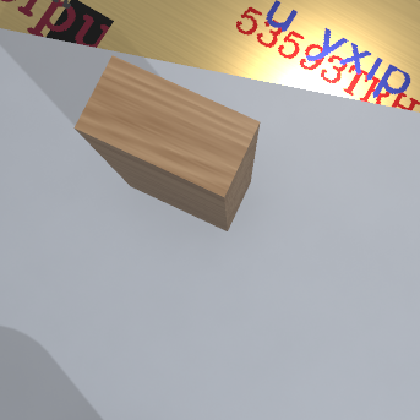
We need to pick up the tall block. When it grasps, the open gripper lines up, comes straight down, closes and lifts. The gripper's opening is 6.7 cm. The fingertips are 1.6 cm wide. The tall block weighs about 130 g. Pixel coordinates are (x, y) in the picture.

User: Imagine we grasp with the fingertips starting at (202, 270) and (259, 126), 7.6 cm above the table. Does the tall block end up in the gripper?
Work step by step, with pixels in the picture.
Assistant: Way in: clear.
The fingers overlap it by 5.1 cm from their tips.
Width at the pads: 3.1 cm
Once gripped, the pads press on it head-on.
Weight: about 130 g
Center of mass: (181, 161), 2.7 cm horizontally from the middle of where it's gripped
The pads can hold that.
Answer: Yes.
